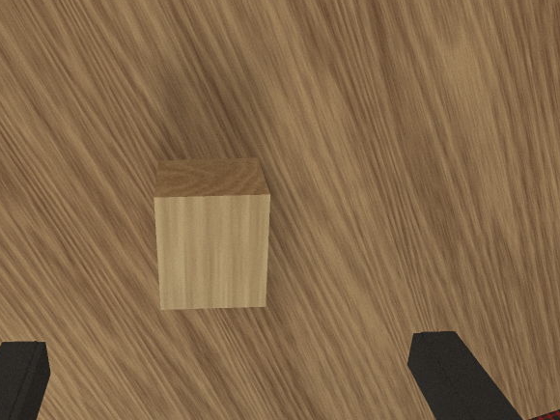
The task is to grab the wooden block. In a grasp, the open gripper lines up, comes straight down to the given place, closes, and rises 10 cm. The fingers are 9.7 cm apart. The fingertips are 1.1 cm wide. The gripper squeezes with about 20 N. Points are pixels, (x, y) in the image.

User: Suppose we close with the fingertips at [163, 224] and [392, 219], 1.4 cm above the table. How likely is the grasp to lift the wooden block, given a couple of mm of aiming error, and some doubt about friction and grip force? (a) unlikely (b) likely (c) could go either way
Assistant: c
